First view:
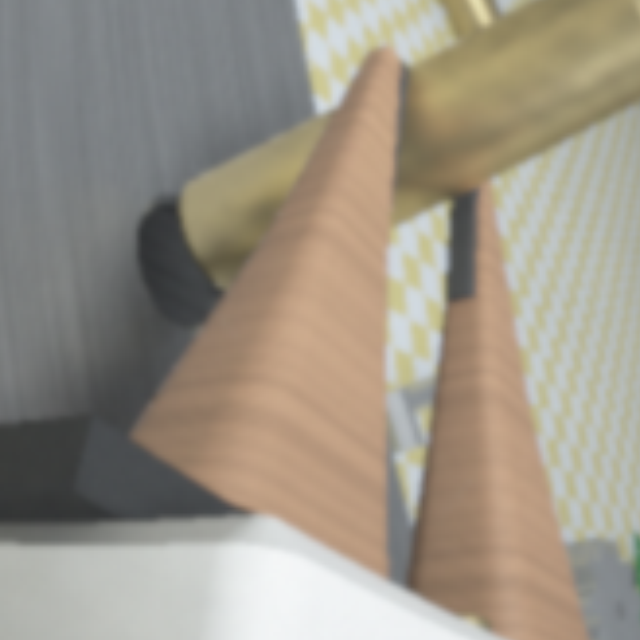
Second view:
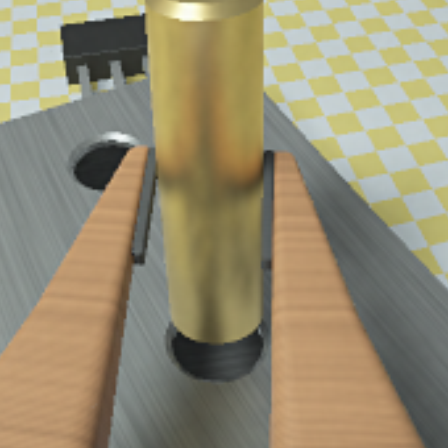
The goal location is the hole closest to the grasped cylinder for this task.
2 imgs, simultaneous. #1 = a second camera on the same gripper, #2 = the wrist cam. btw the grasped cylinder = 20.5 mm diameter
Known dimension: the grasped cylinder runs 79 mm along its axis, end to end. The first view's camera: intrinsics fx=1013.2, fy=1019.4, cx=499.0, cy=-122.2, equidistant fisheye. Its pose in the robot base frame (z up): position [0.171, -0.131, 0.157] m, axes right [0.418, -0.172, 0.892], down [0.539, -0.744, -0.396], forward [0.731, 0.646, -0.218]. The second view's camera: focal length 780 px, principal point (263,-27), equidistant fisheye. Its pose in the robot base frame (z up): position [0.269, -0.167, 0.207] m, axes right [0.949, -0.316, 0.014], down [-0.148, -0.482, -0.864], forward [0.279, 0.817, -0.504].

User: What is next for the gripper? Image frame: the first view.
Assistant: Swing the grasped cylinder's back end 7° down in the image and 6° closer to the camera, pivoting on its tip. Shift the grasped cylinder 2.0 mm down in the image and 2.0 mm closer to the camera. Then push it straight in.
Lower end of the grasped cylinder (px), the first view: (212,242)
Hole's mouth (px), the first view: (185,263)
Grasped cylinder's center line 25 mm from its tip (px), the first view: (341,178)
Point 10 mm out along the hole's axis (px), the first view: (233,249)
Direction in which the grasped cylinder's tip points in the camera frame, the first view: [-0.87, 0.49, 0.08]
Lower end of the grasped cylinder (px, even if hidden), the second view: (217,316)
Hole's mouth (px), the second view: (217,339)
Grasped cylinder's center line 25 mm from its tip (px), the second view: (213,231)
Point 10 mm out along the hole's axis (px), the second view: (215,314)
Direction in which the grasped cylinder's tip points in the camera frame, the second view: [0.00, 0.94, 0.35]
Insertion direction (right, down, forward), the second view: [-0.01, 0.86, 0.50]
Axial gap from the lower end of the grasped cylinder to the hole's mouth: 5.1 mm
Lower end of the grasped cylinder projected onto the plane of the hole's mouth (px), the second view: (217,328)
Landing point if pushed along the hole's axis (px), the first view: (188,249)
